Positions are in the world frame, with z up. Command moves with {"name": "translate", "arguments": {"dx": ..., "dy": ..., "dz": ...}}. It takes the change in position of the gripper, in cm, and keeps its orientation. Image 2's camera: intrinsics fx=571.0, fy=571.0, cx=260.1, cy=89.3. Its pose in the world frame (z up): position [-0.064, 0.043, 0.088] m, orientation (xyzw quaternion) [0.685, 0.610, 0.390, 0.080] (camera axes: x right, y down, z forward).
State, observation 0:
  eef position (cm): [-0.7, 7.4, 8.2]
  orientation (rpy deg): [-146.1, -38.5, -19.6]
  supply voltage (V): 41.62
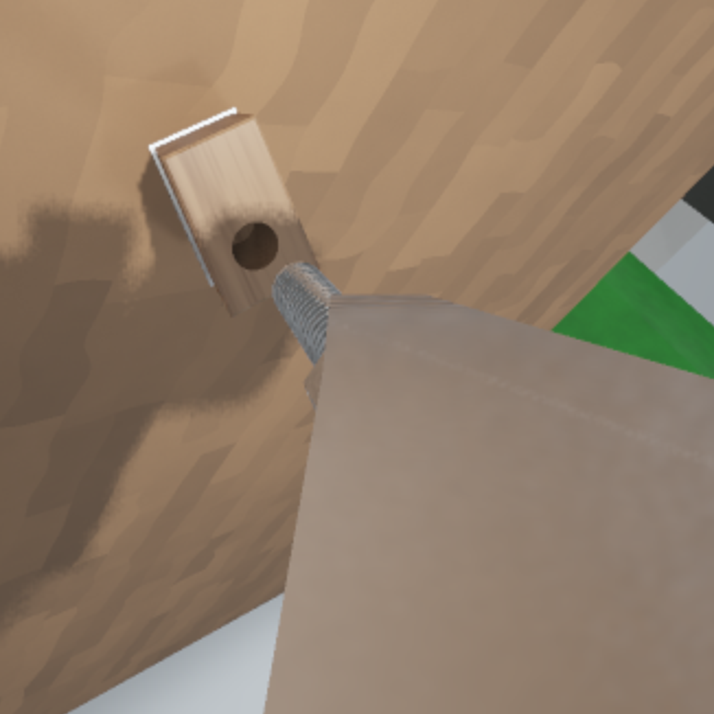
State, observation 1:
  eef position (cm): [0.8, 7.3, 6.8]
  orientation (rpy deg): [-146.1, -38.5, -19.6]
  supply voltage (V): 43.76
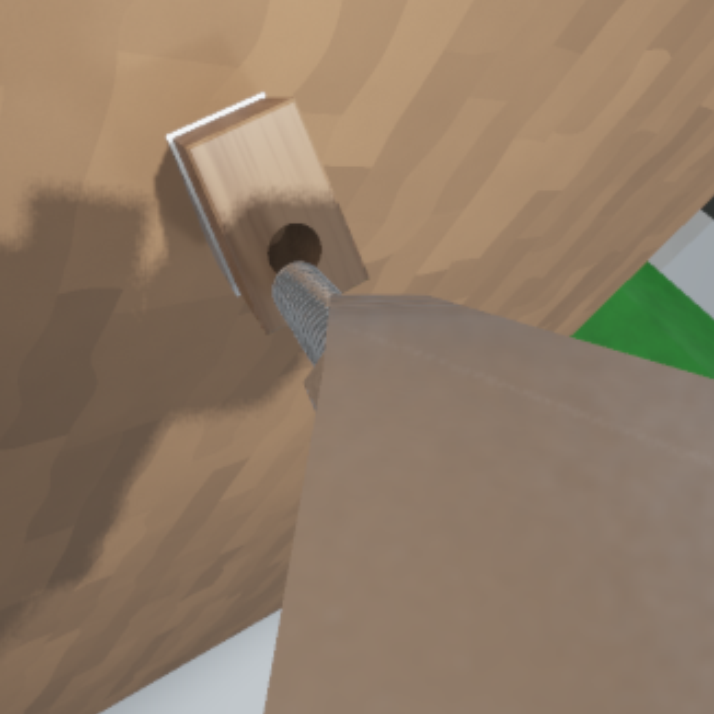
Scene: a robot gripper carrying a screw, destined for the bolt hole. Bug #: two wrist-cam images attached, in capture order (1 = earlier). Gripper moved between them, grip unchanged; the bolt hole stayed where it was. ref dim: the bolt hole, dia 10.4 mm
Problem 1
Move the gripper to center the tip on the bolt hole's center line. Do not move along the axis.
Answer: {"name": "translate", "arguments": {"dx": -0.5, "dy": 0.2, "dz": -0.4}}
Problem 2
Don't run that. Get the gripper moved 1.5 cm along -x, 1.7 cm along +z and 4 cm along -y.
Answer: {"name": "translate", "arguments": {"dx": -1.5, "dy": -4.0, "dz": 1.7}}
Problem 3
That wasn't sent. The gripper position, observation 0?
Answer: [-0.7, 7.4, 8.2]
